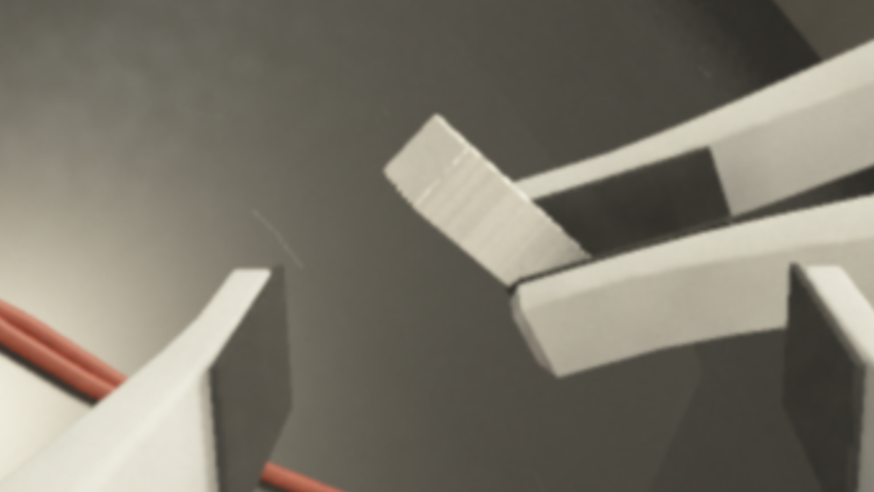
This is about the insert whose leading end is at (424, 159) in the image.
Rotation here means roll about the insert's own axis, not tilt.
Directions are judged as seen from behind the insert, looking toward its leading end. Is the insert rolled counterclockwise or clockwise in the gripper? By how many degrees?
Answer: Clockwise, 26 degrees
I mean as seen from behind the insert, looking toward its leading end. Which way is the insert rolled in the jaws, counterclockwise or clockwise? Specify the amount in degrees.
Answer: Clockwise, 26 degrees
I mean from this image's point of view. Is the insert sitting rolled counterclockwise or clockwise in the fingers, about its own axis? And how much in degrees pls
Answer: Counterclockwise, 26 degrees
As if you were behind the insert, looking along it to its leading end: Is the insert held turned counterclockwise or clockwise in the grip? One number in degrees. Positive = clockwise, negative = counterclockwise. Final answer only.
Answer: +26
